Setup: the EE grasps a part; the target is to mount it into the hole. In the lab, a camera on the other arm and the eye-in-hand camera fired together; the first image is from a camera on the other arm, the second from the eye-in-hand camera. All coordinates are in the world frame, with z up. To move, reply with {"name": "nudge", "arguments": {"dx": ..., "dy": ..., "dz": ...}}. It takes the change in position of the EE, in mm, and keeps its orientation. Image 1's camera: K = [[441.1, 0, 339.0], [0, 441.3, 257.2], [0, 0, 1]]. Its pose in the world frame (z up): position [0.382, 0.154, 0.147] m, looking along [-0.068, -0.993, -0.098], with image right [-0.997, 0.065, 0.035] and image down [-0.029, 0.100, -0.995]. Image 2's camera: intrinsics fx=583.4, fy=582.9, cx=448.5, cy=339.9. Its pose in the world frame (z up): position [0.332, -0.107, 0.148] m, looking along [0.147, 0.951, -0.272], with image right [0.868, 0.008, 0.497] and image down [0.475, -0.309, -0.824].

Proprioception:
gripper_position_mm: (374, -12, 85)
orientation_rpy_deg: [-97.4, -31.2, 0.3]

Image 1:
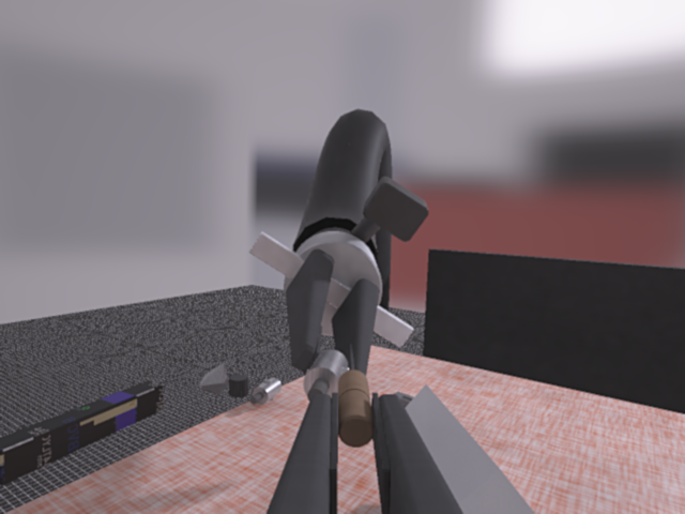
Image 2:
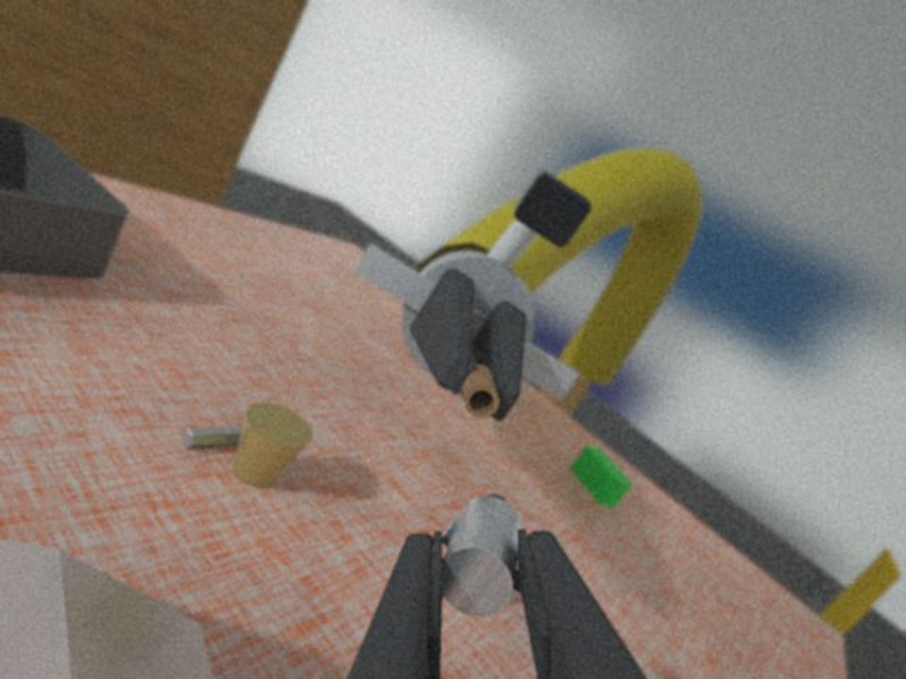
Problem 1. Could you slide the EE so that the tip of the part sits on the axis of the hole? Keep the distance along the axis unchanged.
{"name": "nudge", "arguments": {"dx": -11, "dy": 2, "dz": 15}}

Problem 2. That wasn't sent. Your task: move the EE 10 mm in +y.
{"name": "nudge", "arguments": {"dx": 0, "dy": 10, "dz": 0}}
